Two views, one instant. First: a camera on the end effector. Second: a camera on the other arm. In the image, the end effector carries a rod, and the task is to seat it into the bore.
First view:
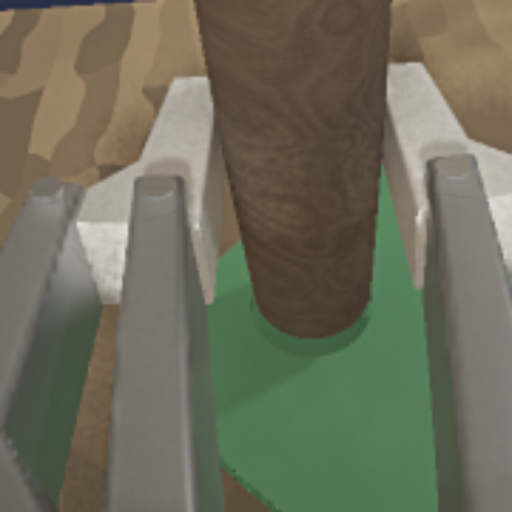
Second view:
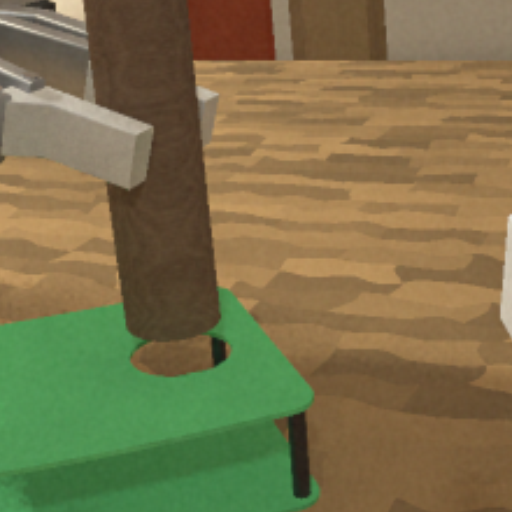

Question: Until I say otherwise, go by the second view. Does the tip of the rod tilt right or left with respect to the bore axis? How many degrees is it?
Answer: 0°
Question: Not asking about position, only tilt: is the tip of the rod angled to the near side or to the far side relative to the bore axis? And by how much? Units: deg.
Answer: 0°
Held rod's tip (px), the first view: [312, 286]
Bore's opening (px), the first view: [311, 302]
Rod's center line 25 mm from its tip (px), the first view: [308, 231]
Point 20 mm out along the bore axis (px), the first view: [308, 264]
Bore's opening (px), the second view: [180, 352]
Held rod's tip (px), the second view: [173, 320]
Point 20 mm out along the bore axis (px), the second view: [173, 289]
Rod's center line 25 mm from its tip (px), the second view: [163, 238]
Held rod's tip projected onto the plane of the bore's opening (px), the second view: [177, 352]
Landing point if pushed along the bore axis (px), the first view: [313, 305]
